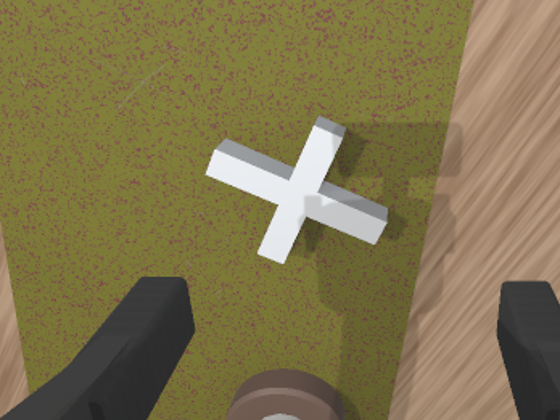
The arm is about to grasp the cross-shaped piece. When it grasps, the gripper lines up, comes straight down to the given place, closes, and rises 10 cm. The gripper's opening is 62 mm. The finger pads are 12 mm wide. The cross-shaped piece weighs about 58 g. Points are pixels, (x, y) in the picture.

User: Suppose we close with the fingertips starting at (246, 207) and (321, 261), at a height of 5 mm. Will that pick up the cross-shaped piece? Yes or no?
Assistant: Yes
